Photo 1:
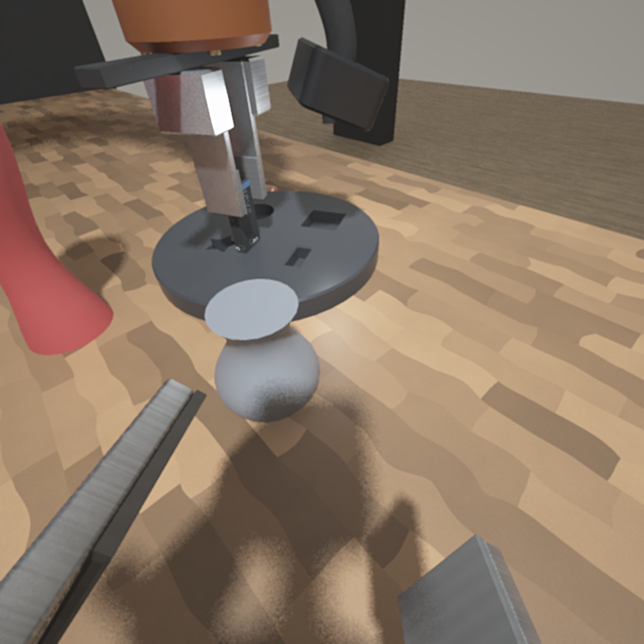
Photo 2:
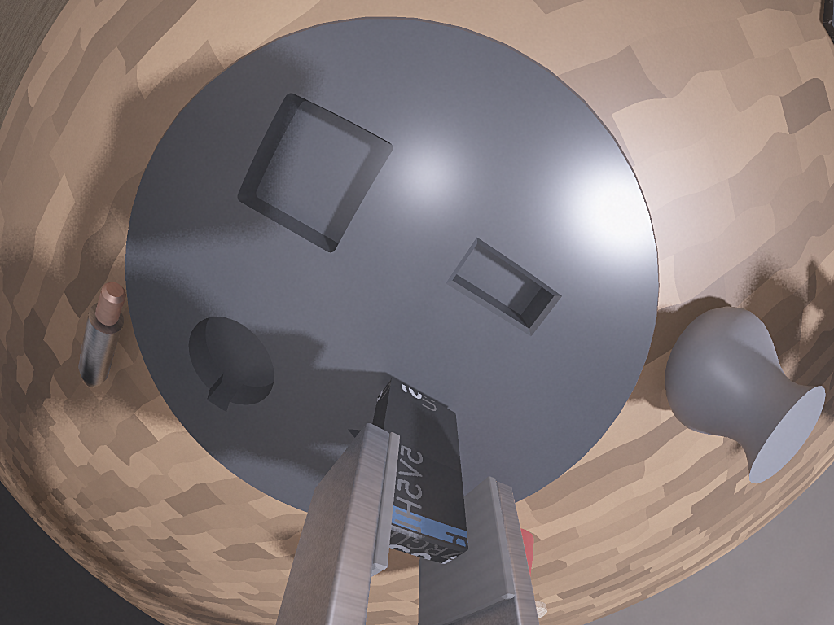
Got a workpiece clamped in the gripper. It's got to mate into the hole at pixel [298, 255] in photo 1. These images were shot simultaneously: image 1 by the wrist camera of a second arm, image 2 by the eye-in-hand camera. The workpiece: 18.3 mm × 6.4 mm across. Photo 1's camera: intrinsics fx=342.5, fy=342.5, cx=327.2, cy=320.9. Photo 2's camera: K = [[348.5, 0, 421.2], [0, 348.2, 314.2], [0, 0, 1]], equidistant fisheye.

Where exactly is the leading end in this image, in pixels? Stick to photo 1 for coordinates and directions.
(248, 244)
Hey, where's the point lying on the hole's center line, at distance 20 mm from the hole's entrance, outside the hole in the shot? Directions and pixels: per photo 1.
(294, 225)
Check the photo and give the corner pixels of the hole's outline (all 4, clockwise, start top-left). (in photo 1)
(297, 245), (311, 247), (298, 266), (283, 263)
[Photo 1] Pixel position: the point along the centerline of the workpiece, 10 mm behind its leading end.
(245, 229)
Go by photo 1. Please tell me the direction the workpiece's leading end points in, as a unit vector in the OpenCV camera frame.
[0.04, 0.73, 0.68]
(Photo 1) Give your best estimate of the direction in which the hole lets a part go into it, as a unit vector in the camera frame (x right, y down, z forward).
[0.04, 0.73, 0.68]
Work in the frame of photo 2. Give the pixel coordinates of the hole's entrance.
(506, 289)
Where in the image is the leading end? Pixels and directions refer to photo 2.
(417, 403)
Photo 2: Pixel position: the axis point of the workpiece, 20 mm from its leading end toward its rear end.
(414, 464)
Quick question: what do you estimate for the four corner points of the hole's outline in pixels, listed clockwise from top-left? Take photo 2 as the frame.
(478, 244), (555, 297), (530, 330), (452, 281)
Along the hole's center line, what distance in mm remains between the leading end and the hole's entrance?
2.0 mm
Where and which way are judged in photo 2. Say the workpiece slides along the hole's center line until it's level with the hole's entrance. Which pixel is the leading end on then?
(417, 398)
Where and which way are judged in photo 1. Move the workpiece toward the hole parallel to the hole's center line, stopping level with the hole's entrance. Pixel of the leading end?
(249, 246)
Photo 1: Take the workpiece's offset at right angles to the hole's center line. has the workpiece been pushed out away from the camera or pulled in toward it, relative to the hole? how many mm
pushed out away from the camera, 18.4 mm
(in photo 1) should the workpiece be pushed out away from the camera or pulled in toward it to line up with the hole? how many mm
pulled in toward the camera, 18.4 mm
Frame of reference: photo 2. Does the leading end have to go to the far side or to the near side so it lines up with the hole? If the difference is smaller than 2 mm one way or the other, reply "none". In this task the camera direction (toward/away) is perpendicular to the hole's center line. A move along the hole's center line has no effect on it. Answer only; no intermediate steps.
Near side
